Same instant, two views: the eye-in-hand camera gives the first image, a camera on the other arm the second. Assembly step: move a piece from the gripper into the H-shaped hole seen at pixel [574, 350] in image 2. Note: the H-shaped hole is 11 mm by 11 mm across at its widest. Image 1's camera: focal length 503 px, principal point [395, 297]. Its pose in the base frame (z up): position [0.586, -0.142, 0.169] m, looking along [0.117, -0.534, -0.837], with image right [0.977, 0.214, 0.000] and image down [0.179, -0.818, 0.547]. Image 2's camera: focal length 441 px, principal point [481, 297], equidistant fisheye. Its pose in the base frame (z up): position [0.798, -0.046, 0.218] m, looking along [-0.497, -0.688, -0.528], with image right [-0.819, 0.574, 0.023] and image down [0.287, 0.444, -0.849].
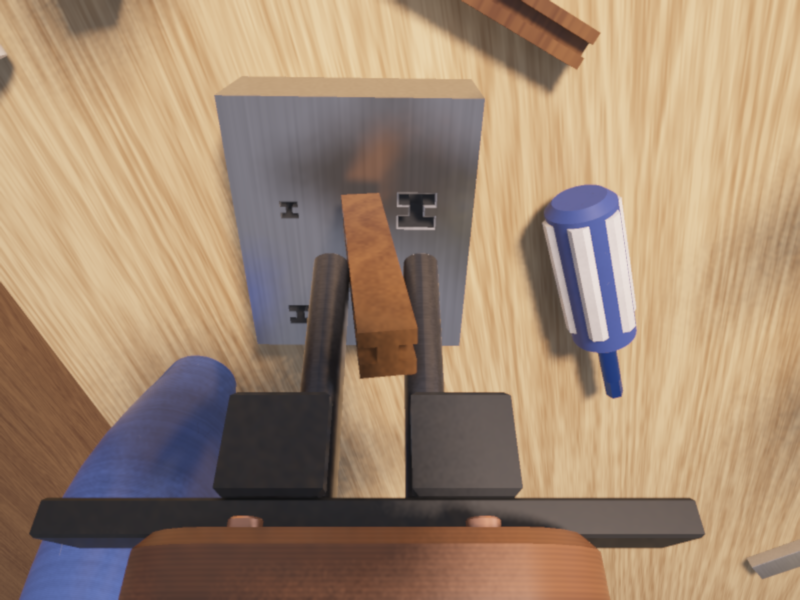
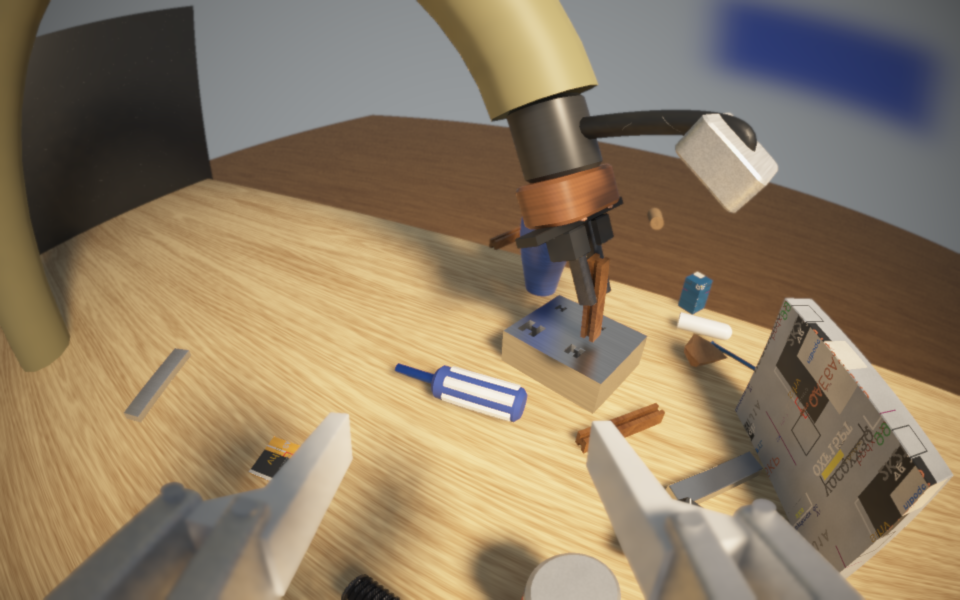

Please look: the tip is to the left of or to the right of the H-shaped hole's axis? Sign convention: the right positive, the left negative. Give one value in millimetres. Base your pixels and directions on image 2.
+9.1
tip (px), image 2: [590, 335]
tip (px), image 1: [360, 211]
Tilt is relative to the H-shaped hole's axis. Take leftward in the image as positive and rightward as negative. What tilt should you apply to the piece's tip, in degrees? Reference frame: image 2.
3°
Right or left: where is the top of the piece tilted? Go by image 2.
left
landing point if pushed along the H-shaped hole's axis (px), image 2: [589, 341]
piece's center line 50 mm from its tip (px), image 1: [379, 309]
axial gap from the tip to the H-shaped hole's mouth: 5.7 mm
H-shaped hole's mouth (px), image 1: [416, 211]
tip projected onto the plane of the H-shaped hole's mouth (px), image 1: [362, 204]
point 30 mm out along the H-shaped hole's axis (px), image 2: [580, 315]
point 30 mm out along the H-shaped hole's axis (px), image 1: [420, 259]
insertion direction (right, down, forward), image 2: [-0.02, 0.85, 0.53]
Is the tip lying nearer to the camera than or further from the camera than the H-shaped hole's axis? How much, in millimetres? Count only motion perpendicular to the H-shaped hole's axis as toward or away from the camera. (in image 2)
further, 13.7 mm
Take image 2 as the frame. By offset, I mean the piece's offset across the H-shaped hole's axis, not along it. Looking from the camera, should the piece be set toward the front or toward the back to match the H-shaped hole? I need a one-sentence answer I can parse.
It should be set toward the front.
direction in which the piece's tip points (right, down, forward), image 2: [0.07, 0.79, 0.61]
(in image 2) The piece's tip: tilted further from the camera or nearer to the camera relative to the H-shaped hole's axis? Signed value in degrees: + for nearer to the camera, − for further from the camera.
-7
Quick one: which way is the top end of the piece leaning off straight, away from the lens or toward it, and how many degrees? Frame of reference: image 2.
Toward the lens, 7°
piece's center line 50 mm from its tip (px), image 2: [596, 278]
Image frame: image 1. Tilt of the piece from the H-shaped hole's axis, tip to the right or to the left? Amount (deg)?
left, 8°
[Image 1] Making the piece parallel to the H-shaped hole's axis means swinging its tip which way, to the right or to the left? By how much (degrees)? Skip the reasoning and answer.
right, 8°
